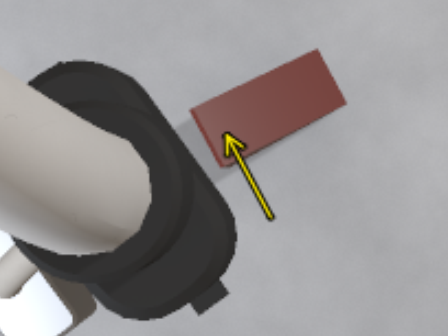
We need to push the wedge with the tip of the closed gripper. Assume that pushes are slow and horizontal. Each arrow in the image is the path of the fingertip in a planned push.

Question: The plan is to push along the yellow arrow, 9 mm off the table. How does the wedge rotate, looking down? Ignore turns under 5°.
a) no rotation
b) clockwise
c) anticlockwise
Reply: b
